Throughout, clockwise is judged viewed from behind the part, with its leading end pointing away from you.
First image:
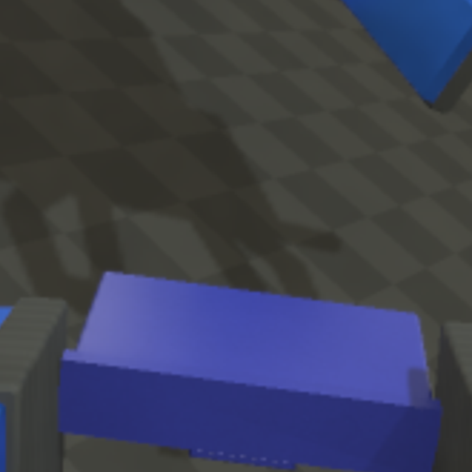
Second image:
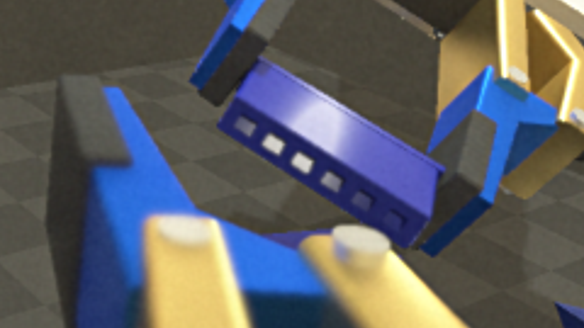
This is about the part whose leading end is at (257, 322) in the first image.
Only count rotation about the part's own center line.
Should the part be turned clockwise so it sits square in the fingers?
no

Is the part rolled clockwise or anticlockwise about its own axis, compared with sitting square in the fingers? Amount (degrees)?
clockwise, 4.5 degrees
